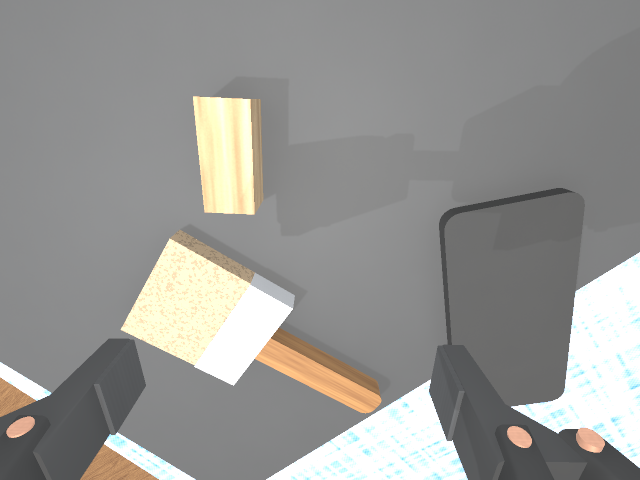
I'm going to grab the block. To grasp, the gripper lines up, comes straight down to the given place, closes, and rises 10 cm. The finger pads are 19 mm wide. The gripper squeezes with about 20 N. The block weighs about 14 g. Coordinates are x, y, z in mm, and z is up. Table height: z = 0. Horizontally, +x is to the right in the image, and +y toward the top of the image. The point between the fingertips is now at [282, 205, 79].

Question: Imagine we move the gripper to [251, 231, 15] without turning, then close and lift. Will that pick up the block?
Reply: Yes

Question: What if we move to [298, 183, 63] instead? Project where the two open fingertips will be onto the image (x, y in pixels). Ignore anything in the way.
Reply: [215, 377] and [455, 381]

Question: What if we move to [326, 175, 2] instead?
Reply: [299, 304] and [462, 307]

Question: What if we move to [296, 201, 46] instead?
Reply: [216, 312] and [440, 316]

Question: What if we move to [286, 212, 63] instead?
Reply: [169, 314] and [432, 319]

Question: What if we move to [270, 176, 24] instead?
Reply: [183, 326] and [366, 329]

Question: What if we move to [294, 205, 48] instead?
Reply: [209, 306] and [437, 310]

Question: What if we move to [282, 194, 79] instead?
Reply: [148, 388] and [428, 393]
